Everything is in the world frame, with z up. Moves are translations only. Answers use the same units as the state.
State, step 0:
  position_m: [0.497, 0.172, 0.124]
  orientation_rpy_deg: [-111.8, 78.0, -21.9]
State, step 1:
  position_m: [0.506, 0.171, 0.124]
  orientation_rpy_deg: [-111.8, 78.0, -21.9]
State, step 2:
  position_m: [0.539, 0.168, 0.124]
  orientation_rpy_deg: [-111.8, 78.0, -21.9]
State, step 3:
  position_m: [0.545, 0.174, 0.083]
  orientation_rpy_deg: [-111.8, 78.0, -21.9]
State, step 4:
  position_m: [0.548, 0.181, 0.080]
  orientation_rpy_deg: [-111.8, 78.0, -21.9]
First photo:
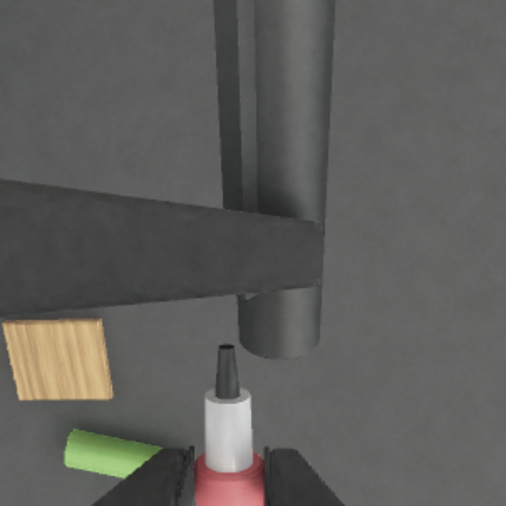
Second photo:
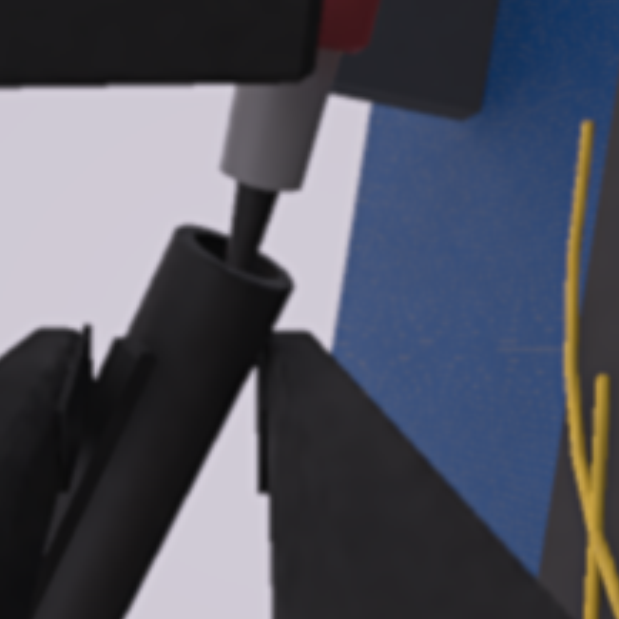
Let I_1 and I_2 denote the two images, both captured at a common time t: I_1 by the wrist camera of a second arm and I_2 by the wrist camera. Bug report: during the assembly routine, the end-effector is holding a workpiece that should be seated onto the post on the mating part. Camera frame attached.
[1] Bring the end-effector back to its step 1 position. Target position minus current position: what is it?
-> [-0.042, -0.010, 0.044]
